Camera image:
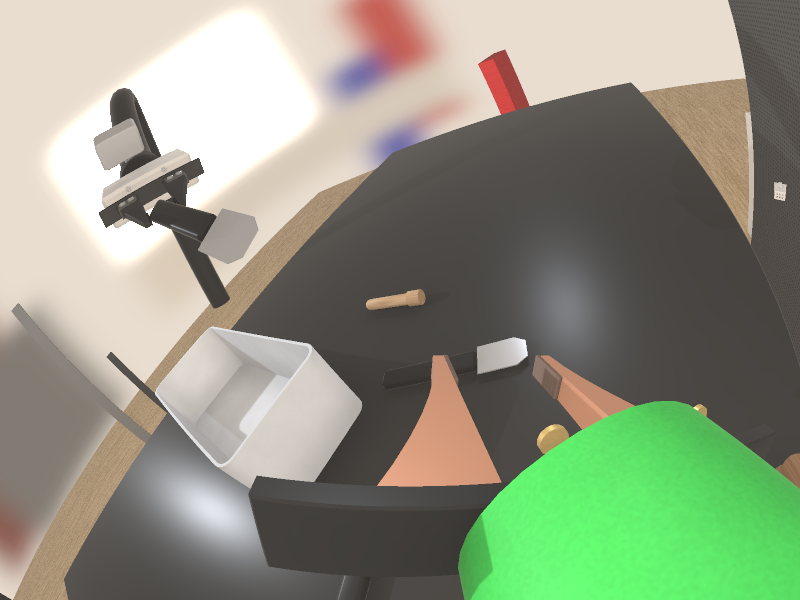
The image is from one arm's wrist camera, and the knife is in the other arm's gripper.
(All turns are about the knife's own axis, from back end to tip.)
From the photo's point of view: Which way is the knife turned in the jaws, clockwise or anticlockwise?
Anticlockwise
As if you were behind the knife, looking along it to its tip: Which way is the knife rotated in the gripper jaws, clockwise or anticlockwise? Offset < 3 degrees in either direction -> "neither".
Clockwise
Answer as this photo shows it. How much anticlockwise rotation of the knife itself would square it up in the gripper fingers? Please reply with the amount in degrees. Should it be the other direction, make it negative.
-28
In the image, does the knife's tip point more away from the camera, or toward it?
Toward
